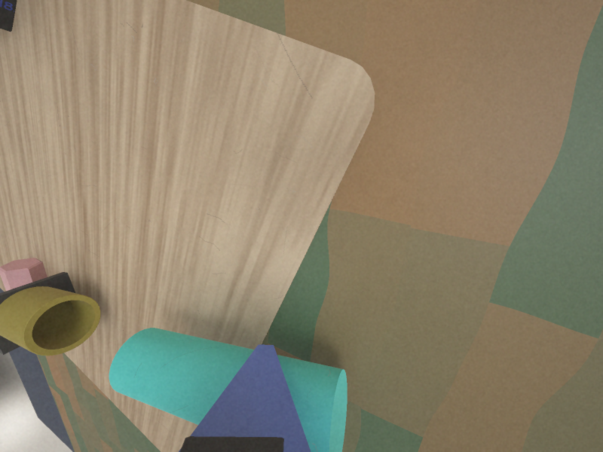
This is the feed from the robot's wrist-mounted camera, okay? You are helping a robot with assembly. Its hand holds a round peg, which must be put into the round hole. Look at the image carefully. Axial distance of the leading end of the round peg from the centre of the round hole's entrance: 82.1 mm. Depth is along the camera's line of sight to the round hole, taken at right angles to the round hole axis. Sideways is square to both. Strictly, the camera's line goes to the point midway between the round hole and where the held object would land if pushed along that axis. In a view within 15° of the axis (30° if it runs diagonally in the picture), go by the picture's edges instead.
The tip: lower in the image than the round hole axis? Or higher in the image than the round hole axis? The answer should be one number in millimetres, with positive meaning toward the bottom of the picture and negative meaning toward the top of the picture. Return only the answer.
3.0
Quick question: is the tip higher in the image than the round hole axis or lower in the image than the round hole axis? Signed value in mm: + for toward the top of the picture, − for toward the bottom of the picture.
-3.0
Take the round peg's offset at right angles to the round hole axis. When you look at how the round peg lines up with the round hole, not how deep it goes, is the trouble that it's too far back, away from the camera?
Yes
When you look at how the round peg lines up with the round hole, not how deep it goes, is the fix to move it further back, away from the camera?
No
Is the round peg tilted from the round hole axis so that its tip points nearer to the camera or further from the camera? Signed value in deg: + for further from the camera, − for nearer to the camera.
-1
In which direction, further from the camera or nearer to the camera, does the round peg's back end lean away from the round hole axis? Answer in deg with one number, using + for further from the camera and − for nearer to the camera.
1
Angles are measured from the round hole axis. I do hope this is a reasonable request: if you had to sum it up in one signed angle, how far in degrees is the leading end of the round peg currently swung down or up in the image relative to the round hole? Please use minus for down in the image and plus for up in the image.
-2°
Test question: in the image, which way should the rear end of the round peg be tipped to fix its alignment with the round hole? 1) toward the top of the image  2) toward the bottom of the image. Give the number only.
2
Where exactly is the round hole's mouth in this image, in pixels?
(66, 323)
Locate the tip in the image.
(142, 358)
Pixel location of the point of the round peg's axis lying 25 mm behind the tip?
(174, 368)
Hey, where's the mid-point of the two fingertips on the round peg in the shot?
(265, 380)
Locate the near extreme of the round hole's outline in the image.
(41, 314)
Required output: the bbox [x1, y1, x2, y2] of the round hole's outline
[32, 300, 94, 349]
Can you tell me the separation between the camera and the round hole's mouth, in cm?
23.7 cm
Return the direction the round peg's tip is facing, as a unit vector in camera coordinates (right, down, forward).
[-0.93, 0.01, 0.37]
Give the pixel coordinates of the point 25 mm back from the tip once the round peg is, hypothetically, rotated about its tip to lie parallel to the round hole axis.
(172, 370)
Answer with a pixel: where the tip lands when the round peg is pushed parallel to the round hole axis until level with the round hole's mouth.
(69, 330)
